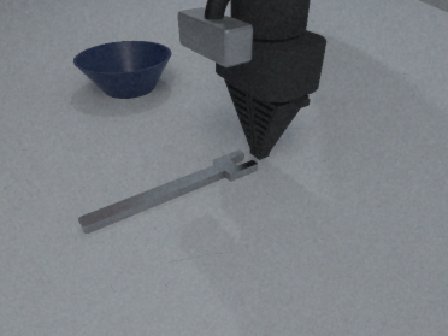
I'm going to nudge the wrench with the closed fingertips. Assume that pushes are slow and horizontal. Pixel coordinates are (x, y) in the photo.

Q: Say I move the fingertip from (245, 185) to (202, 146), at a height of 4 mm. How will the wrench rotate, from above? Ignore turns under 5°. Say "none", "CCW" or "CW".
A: CCW
